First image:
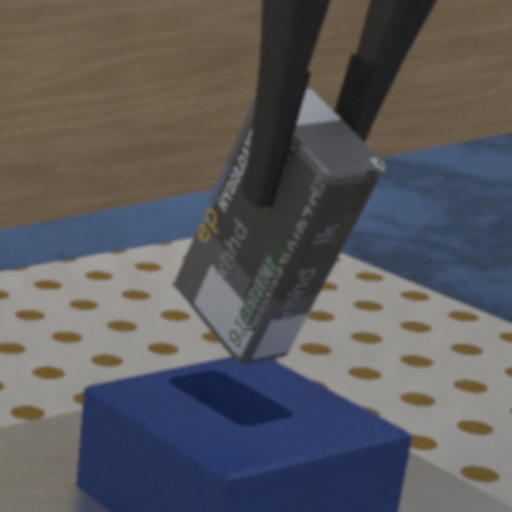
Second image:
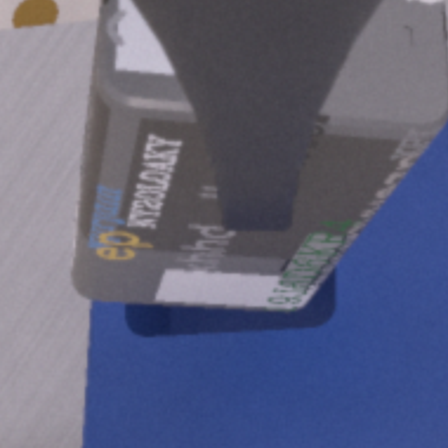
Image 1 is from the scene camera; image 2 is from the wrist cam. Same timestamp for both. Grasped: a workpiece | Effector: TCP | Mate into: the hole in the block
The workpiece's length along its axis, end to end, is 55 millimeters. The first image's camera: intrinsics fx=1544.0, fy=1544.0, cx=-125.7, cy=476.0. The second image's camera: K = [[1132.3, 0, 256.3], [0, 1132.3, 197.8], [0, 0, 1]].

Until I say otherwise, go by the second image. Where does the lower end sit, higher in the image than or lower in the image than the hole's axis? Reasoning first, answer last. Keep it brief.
Lower end at (193,248), hole at (229,277)
Gap along the axis ≈ 21.5 mm
Pushed straight in, it lands at (229,296)
Its miss has a component of 19.5 px down in the image
Scale that way ≈ 6.35 px/mm
Offset = 19.5 / 6.35 = 3.1 mm
Final answer: lower
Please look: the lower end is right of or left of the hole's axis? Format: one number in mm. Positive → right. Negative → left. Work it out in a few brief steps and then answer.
Lower end at (193,248), hole at (229,277)
Gap along the axis ≈ 21.5 mm
Pushed straight in, it lands at (229,296)
Its miss has a component of 0.2 px right
Scale that way ≈ 6.52 px/mm
Offset = 0.2 / 6.52 = 0.0 mm
Final answer: 0.0
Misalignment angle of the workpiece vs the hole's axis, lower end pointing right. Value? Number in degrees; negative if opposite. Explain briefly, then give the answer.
Lower end at (193,248)
10 mm back along its center line: (204,220)
If it were straight, that would be at (173,220)
The difference has a component of 29.8 px right
At about 7.81 px/mm, that's 29.8 / 7.81 = 3.8 mm
Its top leans asin(3.8 / 10) = 22° that way, so its lower end points left
Final answer: -22
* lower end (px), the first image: (229,318)
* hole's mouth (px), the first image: (229,397)
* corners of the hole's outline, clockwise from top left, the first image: (162,379), (216,368), (299,415), (243,428)
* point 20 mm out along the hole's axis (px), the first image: (238,321)
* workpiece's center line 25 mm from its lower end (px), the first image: (267,237)
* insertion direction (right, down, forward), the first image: [-0.01, 0.89, 0.45]
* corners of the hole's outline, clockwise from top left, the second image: (129,231), (334,216), (337,326), (123,338)
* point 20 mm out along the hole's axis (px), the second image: (196,230)
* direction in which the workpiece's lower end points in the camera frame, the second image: [-0.19, 0.38, 0.90]
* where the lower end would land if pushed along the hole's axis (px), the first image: (219,399)
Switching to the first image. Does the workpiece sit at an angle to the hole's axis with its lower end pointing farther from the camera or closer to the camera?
farther
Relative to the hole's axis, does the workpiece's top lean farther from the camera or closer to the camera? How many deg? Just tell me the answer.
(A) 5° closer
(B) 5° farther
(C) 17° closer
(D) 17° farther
C
